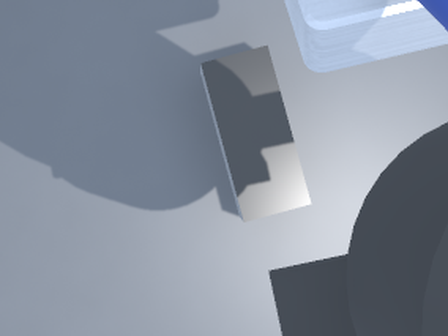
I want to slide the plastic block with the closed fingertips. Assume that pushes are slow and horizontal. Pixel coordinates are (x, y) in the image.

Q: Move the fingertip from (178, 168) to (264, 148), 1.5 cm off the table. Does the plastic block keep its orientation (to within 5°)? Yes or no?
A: No
